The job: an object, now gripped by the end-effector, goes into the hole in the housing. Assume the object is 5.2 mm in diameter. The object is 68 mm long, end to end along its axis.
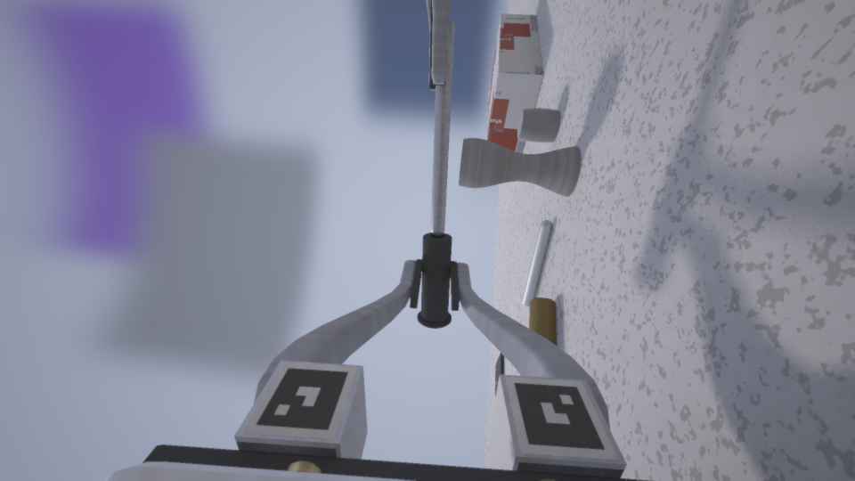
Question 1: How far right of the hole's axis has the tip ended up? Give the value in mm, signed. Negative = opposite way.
0.0
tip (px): (437, 235)
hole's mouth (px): (437, 236)
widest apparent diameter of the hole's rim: 15 px
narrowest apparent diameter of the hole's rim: 4 px
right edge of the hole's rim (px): (445, 236)
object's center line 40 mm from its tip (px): (442, 121)
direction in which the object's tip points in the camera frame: [-0.03, 0.95, 0.30]
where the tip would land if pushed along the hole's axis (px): (437, 236)
